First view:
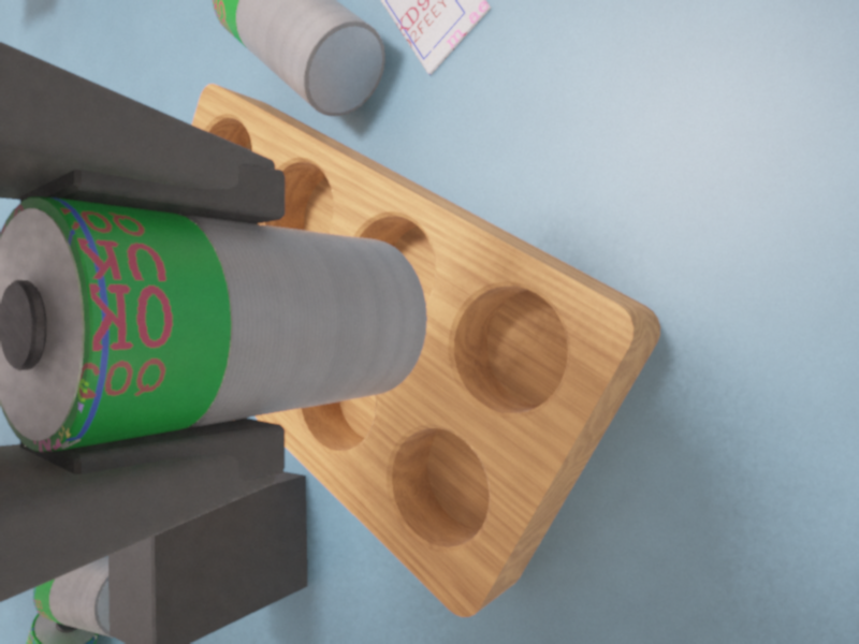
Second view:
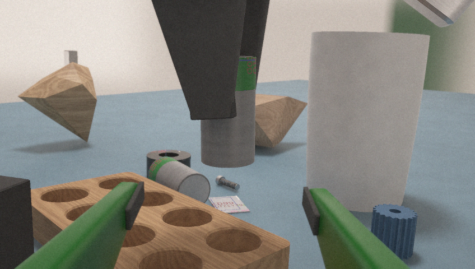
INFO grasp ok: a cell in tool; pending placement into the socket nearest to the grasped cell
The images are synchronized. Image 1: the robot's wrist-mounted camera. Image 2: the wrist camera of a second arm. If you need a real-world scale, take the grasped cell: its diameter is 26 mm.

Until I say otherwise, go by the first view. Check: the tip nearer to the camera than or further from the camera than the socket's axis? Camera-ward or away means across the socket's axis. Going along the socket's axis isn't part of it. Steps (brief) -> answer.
The first view: tip at x=366, y=317, socket at x=505, y=349
The second view: tip at x=227, y=161, socket at x=233, y=238
Let g be the gap along the axis, d the offset away from the first view's camera, and s the offset downward in the first view
s ≈ -7.1 mm
In the first view it looks 22.4 mm out along the axis: 0.47 g + 0.88 d + 0.05 s = 22.4
In the second view it looks 36.6 mm out along the axis: 0.91 g + 0.1 d - 0.41 s = 36.6
Solving: g = 36.3 mm, d = 6.5 mm
=> further
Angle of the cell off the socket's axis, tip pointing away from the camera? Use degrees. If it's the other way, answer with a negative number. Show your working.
If it were straight, the cell would be seen about 41° from end-on
It's seen about 43° from end-on
Its back end leans 43 - 41 = 2° further from the camera, so its tip points nearer to the camera
=> -2
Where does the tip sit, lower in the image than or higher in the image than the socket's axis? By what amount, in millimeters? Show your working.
Tip at x=366, y=317, socket at x=505, y=349
Gap along the axis ≈ 36.4 mm
Pushed straight in, it lands at x=478, y=317
Its miss has a component of 33.3 px toward the top of the picture
Scale that way ≈ 4.7 px/mm
Offset = 33.3 / 4.7 = 7.1 mm
=> higher, 7.1 mm
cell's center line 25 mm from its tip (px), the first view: x=239, y=320
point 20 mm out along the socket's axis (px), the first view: x=453, y=354
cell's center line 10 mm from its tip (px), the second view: x=227, y=140
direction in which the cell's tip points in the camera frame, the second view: [-0.01, 0.98, 0.20]
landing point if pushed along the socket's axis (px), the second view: x=225, y=231
